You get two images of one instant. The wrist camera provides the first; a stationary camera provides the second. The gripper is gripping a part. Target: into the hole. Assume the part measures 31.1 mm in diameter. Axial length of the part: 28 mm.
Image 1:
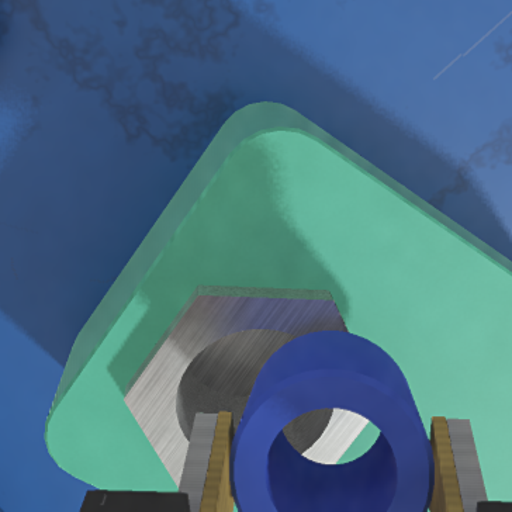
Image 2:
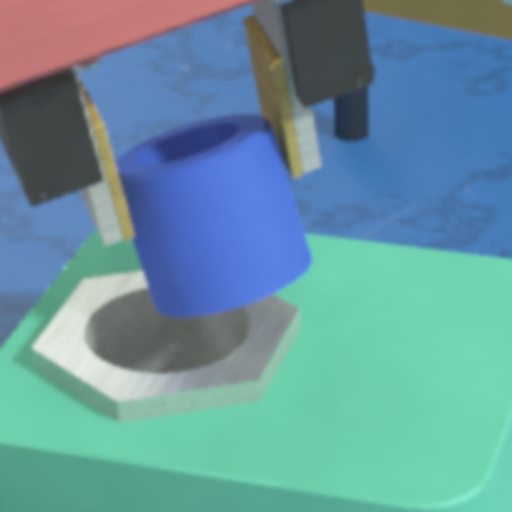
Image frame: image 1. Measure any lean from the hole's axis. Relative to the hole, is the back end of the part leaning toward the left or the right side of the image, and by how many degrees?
Toward the left side, 7 degrees

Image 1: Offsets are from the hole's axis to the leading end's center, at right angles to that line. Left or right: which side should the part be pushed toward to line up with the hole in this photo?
left

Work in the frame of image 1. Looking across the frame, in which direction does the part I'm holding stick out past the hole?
To the right.

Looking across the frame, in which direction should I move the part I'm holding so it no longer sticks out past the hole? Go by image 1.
To the left.

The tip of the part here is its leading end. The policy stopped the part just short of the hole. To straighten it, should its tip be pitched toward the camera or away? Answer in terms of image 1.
Its tip should be pitched toward the camera.

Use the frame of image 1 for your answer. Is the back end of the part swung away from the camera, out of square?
No

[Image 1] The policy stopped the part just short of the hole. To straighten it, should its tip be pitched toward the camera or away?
Its tip should be pitched toward the camera.
